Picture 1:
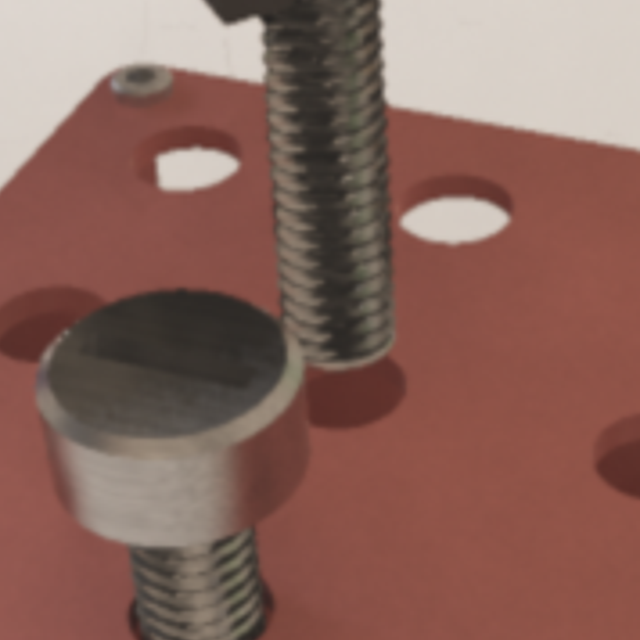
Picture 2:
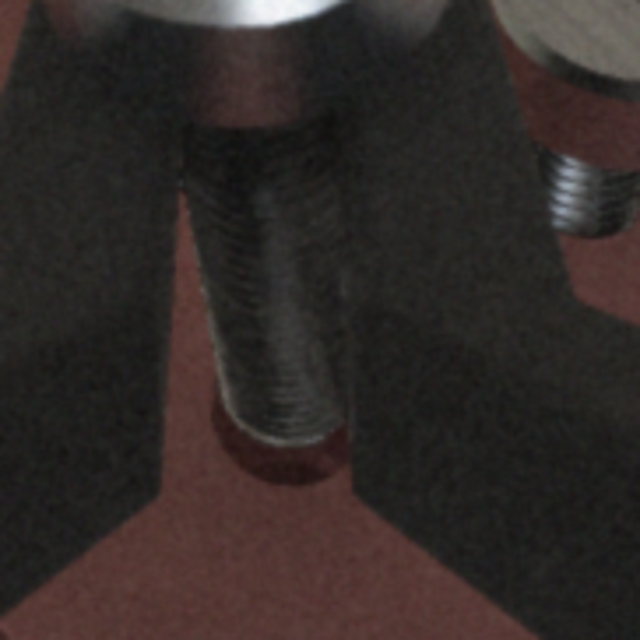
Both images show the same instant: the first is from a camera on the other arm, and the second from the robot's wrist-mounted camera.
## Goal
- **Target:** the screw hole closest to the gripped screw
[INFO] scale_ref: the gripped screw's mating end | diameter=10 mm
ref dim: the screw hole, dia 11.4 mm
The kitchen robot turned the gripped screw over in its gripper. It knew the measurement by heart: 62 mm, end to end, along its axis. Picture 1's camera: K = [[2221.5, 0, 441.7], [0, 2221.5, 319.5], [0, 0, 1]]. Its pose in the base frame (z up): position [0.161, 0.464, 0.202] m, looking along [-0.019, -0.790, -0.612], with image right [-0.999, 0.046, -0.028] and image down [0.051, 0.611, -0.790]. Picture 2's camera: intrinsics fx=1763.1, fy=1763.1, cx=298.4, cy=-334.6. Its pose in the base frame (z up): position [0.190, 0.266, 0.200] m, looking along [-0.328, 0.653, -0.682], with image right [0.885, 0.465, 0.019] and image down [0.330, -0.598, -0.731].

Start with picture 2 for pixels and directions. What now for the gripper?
Swing the gripped screw's rear end 3 deg to the right and 5 deg further from the camera, pivoting on its leading end. Then slide it straight in.
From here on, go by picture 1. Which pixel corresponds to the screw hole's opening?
[341, 386]
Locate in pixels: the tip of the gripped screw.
[339, 342]
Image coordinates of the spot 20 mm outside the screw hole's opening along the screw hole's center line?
[328, 197]
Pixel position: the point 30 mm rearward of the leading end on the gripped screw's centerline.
[321, 22]
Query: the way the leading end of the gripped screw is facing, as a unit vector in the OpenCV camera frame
[0.02, 0.84, 0.53]
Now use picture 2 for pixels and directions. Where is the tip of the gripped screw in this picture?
[290, 374]
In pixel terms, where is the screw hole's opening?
[292, 402]
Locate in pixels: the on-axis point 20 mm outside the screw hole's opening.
[298, 256]
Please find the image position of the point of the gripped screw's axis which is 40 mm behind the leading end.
[261, 74]
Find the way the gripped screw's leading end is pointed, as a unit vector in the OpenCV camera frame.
[0.03, 0.67, 0.74]
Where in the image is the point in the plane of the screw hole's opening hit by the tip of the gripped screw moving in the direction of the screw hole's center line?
[289, 405]
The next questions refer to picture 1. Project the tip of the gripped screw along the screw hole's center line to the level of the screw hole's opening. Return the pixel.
[342, 384]
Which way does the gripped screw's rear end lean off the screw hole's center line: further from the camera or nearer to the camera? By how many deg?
Further, 5 deg
